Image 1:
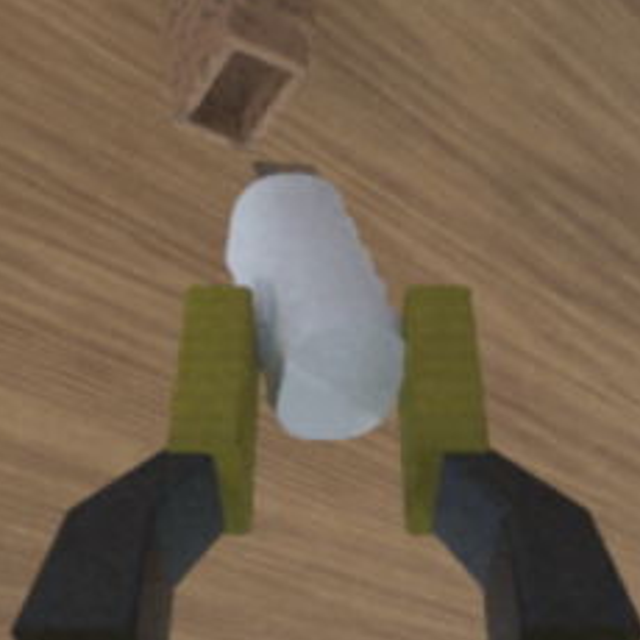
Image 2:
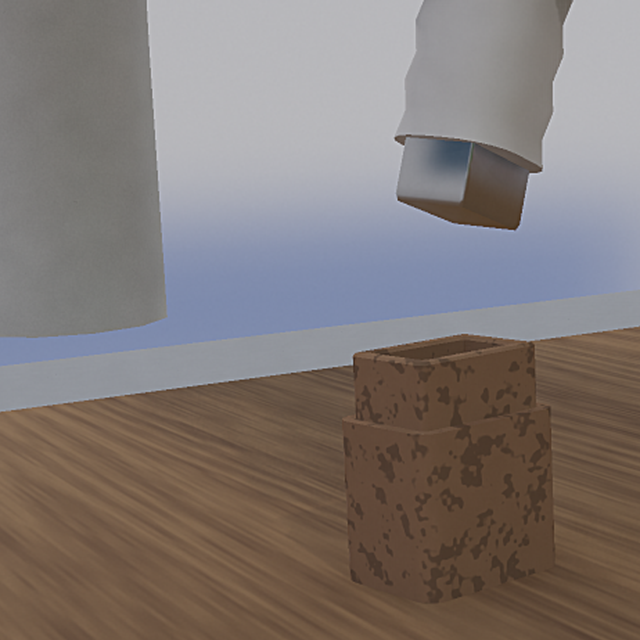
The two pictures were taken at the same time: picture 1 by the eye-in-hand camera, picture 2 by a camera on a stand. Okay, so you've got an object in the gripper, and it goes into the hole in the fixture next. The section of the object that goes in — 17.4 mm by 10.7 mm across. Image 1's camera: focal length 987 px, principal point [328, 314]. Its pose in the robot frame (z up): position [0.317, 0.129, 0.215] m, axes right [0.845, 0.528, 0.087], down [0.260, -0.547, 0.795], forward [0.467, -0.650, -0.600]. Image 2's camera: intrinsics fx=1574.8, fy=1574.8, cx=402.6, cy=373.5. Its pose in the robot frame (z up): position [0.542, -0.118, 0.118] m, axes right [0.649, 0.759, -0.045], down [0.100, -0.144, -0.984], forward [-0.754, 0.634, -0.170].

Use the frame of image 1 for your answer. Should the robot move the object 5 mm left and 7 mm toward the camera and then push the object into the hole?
No. Tilt the object's rear end 9 deg left and 14 deg away from the camera, pivoting on its tip. Roll it 18 deg clockwise, as seen from its rear end. Then make that move, and push it straight in.
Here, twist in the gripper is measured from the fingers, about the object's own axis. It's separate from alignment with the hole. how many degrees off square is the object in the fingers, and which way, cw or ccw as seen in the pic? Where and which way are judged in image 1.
11° cw
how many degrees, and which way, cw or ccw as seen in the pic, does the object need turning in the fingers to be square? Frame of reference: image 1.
11° ccw
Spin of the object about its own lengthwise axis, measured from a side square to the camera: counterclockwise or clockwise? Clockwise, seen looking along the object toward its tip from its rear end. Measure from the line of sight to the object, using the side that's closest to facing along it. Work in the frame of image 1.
Clockwise
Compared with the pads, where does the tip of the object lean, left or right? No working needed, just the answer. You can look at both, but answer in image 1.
Left
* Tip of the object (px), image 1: [274, 206]
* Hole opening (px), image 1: [239, 99]
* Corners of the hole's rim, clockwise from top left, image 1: [235, 50], [293, 75], [243, 144], [188, 123]
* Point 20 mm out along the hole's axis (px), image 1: [243, 182]
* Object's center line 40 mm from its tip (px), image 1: [333, 360]
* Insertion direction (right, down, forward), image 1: [-0.09, -0.80, 0.60]
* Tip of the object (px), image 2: [457, 215]
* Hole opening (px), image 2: [444, 347]
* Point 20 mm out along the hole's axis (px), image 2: [438, 208]
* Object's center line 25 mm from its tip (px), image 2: [490, 37]
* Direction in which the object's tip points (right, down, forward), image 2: [-0.18, 0.98, -0.02]
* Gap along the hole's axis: 19 mm
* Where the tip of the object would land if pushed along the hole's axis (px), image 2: [463, 355]
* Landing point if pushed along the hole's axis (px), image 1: [268, 126]
